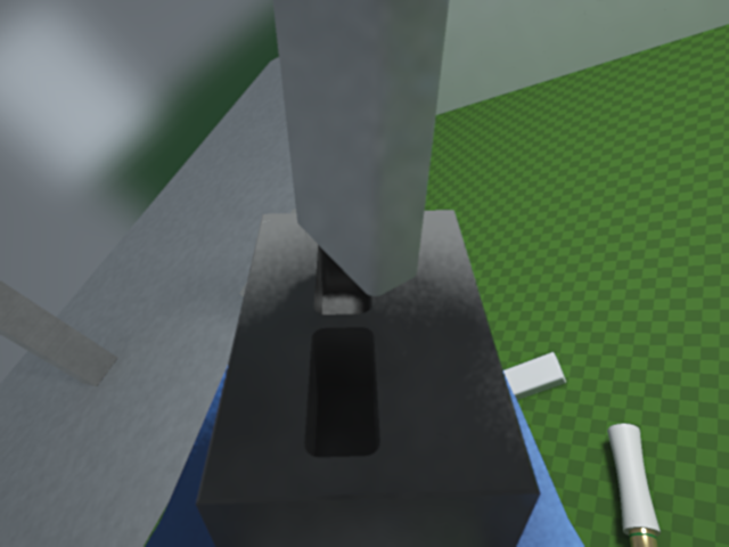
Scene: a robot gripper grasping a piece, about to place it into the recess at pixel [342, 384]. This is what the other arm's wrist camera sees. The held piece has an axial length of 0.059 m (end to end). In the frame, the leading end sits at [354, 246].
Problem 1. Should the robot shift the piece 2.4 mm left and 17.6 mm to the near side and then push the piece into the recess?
No. Swing the piece's tail end 5° to the far side, pivoting on its leading end. Twist it 34° clockwise, as seen from its tail end. Then make that move, and slide it straight in.

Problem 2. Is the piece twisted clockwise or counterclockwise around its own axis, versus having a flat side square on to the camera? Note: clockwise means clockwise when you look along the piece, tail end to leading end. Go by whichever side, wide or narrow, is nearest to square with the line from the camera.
Counterclockwise

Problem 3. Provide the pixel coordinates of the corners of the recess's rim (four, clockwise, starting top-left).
[312, 328], [373, 326], [381, 455], [303, 458]

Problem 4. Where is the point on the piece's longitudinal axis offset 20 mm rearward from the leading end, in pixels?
[353, 131]

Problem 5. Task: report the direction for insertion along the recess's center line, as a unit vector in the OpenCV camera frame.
[0.00, 0.77, 0.64]

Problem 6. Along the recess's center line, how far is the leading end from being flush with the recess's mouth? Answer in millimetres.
11.5 mm

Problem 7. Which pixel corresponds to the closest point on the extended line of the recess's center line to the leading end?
[339, 328]

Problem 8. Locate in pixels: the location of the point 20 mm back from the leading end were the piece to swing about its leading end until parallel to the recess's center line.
[351, 124]

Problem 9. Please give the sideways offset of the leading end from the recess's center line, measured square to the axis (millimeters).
17.8 mm
